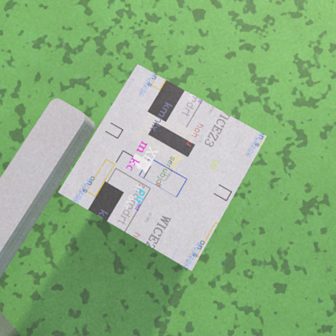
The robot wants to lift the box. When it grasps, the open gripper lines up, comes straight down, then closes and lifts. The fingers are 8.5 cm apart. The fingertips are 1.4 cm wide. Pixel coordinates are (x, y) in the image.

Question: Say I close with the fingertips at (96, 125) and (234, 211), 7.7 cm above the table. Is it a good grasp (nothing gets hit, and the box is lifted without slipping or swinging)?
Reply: Yes.
